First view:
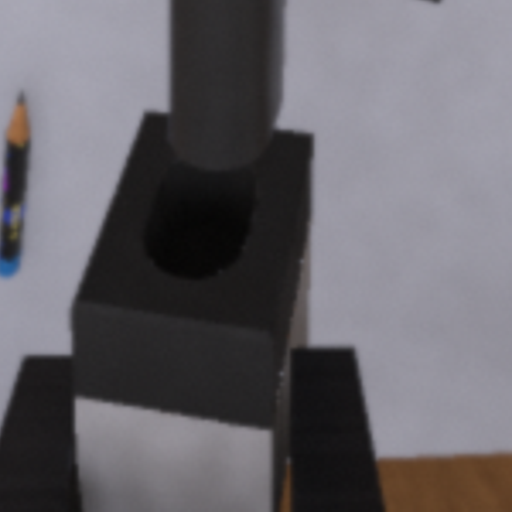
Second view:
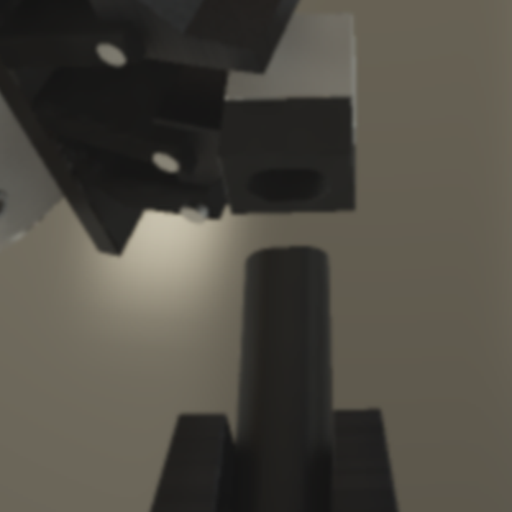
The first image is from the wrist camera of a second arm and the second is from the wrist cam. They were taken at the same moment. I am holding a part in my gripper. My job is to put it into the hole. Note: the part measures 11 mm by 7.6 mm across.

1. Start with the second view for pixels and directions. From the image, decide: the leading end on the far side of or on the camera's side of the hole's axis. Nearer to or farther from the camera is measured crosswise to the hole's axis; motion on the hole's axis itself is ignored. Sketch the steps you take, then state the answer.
The second view: leading end at x=287, y=261, hole at x=288, y=185
The first view: leading end at x=227, y=112, hole at x=202, y=209
Let g be the gap along the axis, d the offset away from the second view's camera, and s the offset to the right in the second view
s ≈ 0.5 mm
In the second view it looks 9.0 mm out along the axis: 0.86 g + 0.51 d = 9.0
In the first view it looks 1.9 mm across the axis (right is positive): 0.93 d + 0.37 s = 1.9
Solving: g = 9.4 mm, d = 1.8 mm
Final answer: far side
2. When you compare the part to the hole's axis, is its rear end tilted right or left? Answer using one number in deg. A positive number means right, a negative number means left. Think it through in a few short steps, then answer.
Leading end at x=287, y=261
20 mm back along its center line: x=284, y=446
If it were straight, that would be at x=274, y=446
The difference has a component of 9.7 px right
At about 9.0 px/mm, that's 9.7 / 9.0 = 1.1 mm
Its rear end leans asin(1.1 / 20) = 3° that way, so its leading end points left
Final answer: 3
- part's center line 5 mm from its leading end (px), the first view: x=228, y=55
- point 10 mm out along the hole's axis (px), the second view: x=283, y=259
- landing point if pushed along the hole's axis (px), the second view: x=291, y=193
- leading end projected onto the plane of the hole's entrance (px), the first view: x=227, y=210
